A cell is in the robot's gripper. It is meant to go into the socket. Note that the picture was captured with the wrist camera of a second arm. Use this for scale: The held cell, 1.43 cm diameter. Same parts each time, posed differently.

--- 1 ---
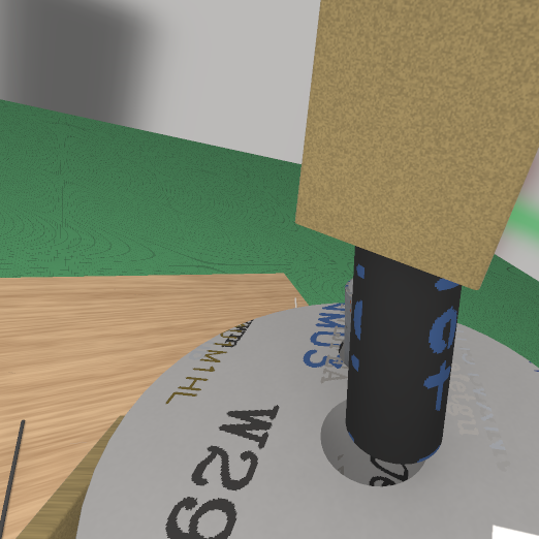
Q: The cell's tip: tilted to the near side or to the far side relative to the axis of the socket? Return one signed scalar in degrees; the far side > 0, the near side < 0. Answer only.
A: -5
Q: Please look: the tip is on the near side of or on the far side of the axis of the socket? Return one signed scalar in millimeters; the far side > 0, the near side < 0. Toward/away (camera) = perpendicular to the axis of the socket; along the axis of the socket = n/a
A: -1.0
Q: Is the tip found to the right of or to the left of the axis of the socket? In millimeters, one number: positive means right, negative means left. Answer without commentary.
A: 2.8
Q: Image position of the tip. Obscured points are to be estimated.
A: (392, 425)
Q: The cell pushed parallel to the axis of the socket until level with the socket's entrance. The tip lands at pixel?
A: (391, 442)
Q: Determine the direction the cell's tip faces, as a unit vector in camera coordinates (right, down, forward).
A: [-0.04, 0.97, 0.22]

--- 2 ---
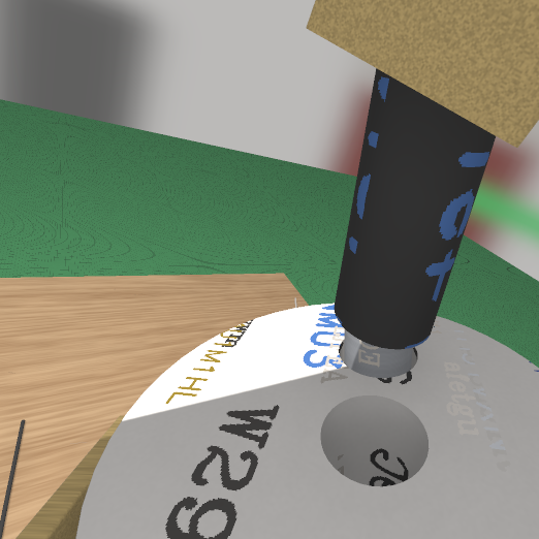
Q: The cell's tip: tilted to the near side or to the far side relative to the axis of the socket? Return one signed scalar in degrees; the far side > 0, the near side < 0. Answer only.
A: 7
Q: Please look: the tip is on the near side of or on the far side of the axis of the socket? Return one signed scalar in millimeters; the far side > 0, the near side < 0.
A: 2.3
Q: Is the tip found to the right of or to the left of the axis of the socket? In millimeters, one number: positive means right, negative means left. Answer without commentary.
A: 0.5
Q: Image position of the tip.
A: (382, 315)
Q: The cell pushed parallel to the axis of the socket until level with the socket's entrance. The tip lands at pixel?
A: (377, 423)
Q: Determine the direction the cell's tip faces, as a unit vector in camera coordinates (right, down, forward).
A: [-0.15, 0.90, 0.42]

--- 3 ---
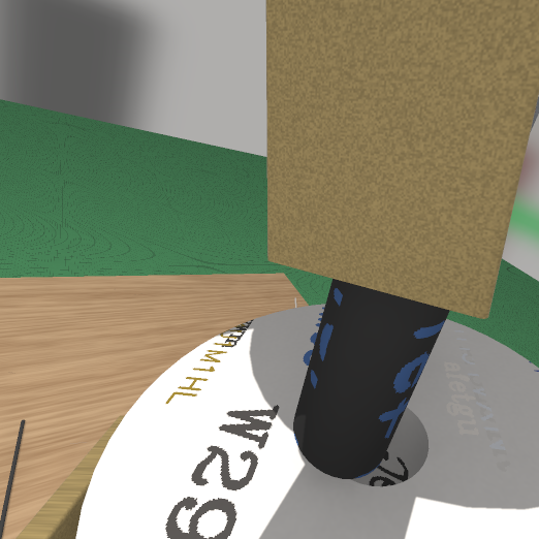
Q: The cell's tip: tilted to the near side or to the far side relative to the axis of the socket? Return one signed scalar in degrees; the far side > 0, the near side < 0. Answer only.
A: 5
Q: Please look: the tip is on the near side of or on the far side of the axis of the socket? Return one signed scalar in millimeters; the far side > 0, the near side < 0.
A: -2.0
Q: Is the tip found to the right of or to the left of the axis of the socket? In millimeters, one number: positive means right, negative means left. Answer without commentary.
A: -5.2
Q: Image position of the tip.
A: (339, 430)
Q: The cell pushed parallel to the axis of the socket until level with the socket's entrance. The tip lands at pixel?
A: (339, 442)
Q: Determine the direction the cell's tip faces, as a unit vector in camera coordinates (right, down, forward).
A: [-0.24, 0.89, 0.39]

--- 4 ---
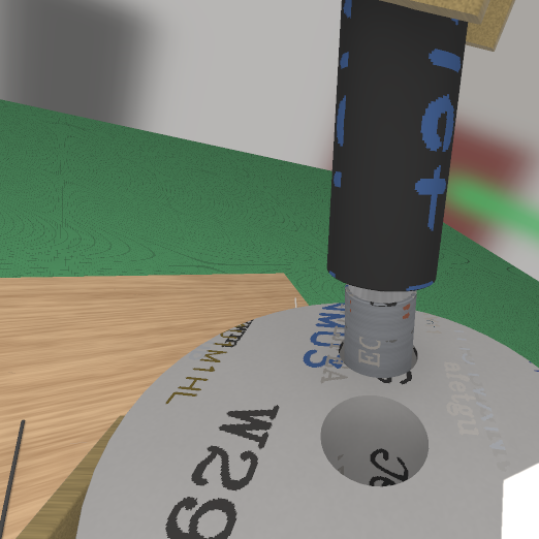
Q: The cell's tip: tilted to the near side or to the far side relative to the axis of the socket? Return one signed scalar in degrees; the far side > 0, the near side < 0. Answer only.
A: -5
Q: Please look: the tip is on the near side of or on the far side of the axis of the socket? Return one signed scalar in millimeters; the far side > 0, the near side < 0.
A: -0.1
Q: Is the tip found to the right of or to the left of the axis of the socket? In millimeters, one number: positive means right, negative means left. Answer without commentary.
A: 0.0
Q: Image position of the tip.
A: (380, 273)
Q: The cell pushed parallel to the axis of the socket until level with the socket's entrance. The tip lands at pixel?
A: (373, 435)
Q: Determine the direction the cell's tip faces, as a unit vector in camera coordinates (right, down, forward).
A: [-0.06, 0.97, 0.21]

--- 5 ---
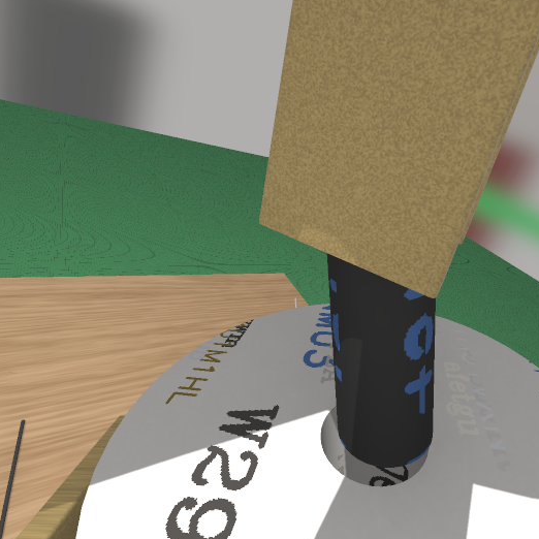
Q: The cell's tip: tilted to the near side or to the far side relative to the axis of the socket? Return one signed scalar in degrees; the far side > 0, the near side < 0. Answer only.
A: -2
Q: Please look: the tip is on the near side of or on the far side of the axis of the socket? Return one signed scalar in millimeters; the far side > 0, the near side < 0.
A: -0.4
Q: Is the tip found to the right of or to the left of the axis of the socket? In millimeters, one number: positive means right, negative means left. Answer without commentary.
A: 1.6
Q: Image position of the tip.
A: (384, 428)
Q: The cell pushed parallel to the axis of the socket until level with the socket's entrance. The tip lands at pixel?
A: (383, 437)
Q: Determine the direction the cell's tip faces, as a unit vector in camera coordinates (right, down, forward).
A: [0.05, 0.97, 0.25]

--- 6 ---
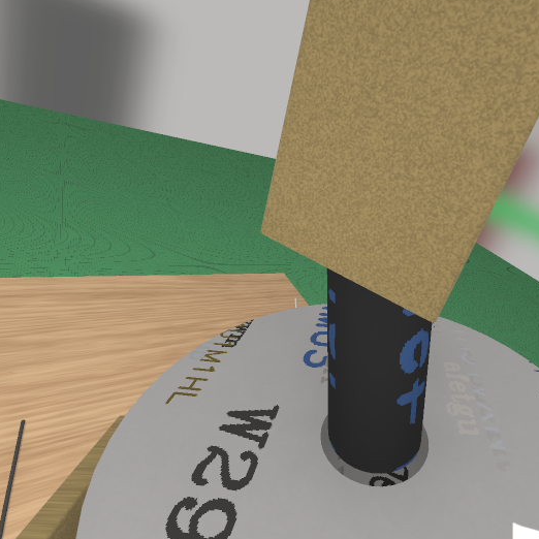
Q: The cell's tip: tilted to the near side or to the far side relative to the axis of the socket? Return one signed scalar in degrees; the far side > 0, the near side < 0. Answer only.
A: 0
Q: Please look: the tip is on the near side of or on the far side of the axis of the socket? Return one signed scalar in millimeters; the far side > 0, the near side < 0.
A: 0.0
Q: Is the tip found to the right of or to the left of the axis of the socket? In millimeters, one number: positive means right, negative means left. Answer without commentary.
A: 0.0
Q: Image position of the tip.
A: (373, 432)
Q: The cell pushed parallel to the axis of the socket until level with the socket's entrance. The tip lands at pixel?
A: (373, 434)
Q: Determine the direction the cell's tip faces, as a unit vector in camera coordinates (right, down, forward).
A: [0.00, 0.95, 0.30]

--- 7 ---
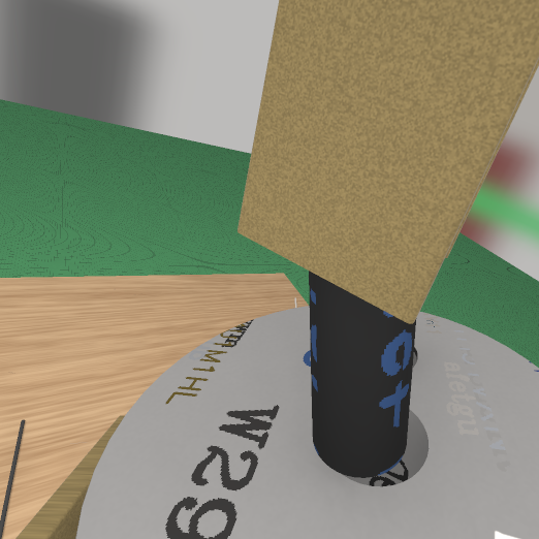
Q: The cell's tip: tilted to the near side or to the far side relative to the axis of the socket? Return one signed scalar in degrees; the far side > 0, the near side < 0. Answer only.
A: 0
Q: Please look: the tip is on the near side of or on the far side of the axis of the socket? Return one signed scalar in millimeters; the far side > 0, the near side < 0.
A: -1.2
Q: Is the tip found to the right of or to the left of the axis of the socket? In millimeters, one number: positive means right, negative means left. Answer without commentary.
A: -2.2
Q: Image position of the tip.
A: (359, 435)
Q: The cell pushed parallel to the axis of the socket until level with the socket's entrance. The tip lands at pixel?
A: (359, 439)
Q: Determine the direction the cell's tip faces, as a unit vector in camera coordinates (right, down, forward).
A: [0.00, 0.95, 0.30]

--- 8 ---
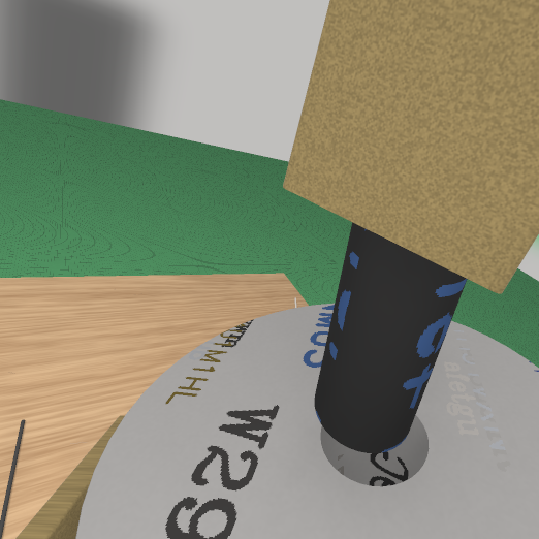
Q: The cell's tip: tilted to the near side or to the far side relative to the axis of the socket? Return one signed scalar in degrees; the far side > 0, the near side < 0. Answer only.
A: 5
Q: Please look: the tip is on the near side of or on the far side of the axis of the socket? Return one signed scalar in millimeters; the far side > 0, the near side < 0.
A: -1.9
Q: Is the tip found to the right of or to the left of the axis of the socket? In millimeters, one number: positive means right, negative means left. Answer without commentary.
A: -1.9
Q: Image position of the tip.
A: (362, 407)
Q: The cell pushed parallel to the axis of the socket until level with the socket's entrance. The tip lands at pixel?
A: (361, 443)
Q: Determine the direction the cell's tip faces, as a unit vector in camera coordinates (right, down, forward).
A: [-0.18, 0.90, 0.39]
